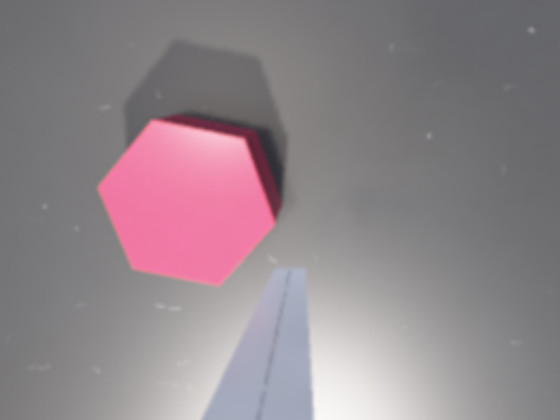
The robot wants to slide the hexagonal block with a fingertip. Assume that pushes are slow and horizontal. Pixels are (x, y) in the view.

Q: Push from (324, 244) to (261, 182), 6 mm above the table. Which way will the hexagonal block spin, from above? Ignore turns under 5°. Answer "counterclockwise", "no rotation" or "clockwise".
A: counterclockwise
